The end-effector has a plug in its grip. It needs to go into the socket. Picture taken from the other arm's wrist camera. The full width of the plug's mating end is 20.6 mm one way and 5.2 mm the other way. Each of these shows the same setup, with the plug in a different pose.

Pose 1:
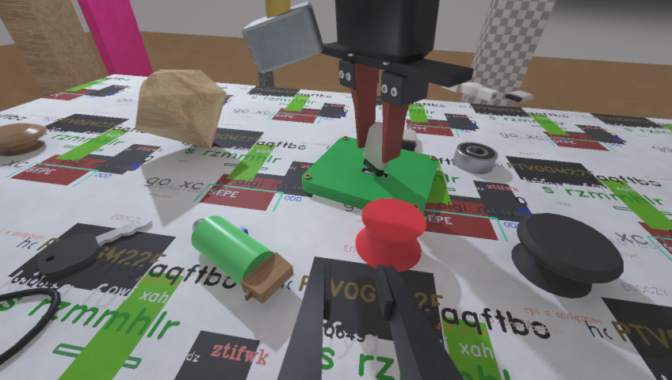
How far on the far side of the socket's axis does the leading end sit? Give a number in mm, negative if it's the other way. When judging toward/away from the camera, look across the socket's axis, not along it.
0.9
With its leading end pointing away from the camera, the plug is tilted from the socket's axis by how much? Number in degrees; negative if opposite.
-2
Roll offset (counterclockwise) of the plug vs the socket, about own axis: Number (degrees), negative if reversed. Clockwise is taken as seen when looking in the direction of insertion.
-37

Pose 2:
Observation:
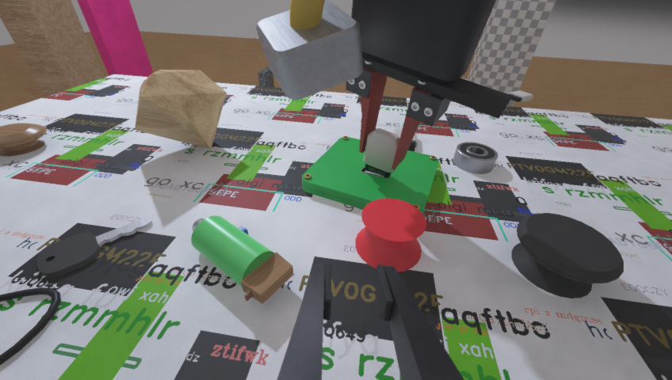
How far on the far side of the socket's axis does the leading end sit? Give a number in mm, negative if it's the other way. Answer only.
-0.5
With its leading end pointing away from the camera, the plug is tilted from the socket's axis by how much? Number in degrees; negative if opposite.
11
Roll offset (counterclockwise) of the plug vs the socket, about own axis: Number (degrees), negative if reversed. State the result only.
-3

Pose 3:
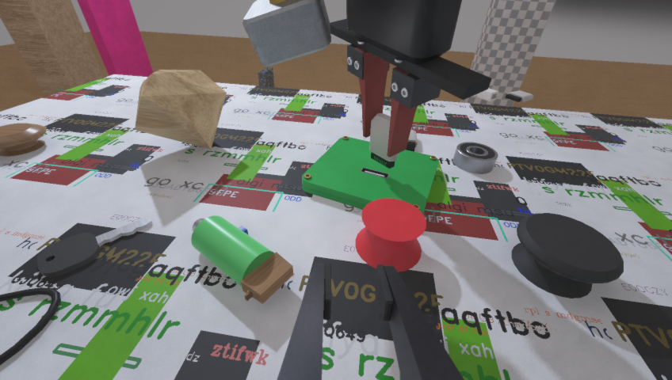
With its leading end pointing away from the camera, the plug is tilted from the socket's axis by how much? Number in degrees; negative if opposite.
1
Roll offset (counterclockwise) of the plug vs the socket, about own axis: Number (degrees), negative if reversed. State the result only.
-28

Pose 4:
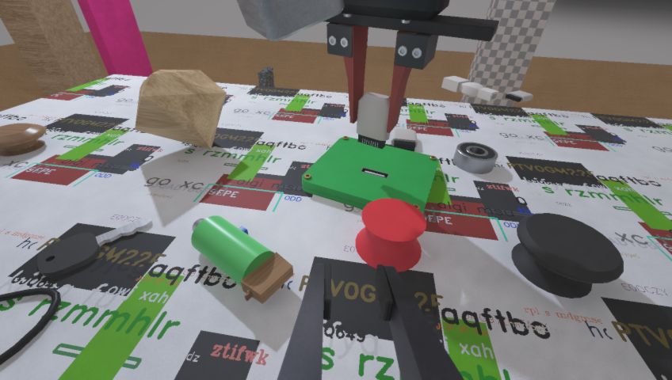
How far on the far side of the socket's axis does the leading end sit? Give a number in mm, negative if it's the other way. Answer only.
1.2
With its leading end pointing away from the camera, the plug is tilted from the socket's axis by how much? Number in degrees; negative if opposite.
0
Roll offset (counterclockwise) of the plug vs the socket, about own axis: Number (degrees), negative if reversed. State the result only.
-8

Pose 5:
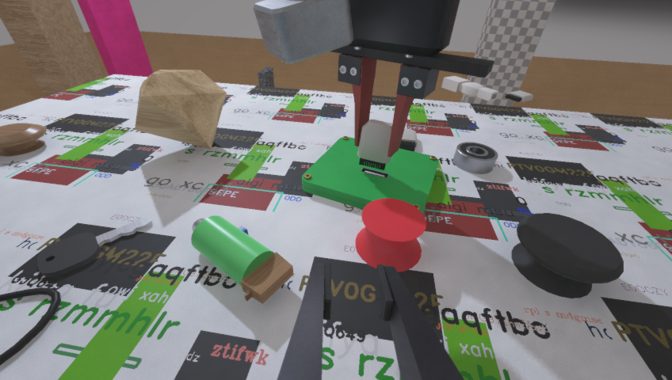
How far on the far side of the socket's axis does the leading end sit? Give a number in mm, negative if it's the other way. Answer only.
2.0
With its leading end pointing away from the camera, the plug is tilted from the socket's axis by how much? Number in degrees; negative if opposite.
1
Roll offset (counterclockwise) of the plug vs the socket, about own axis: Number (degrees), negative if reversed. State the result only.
8
